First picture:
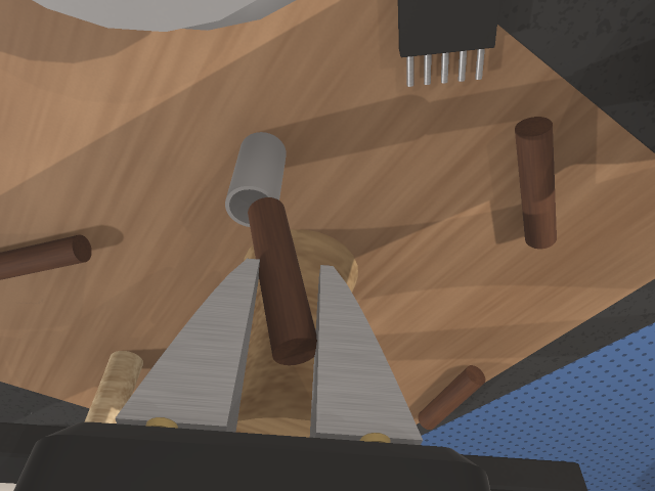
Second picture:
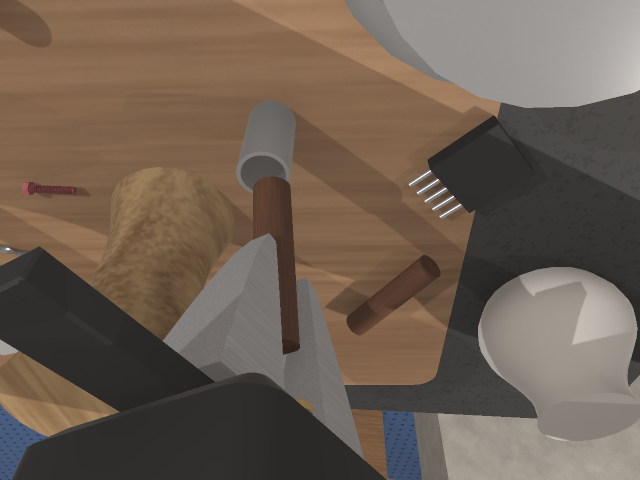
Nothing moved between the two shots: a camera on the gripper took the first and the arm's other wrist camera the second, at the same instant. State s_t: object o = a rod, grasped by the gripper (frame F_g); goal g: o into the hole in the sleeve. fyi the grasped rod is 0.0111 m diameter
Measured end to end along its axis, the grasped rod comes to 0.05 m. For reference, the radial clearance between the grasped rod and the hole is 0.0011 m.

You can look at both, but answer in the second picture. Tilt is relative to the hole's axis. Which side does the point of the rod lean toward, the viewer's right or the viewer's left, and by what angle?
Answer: The viewer's left, 8°

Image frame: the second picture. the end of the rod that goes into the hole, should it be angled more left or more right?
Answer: right

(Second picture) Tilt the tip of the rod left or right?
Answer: Right

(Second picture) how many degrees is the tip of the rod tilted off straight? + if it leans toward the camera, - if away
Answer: +12°

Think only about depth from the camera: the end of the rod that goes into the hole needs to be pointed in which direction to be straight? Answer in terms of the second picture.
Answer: Away from the camera

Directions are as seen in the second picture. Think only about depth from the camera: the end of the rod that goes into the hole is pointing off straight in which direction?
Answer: Toward the camera

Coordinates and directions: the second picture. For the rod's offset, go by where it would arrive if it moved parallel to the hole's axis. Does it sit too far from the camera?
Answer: Yes.

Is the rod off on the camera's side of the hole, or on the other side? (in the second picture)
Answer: the other side

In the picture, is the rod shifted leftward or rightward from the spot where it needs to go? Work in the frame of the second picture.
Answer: It's shifted rightward.

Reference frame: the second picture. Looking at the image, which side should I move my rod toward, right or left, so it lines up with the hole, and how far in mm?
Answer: Left, 3 mm
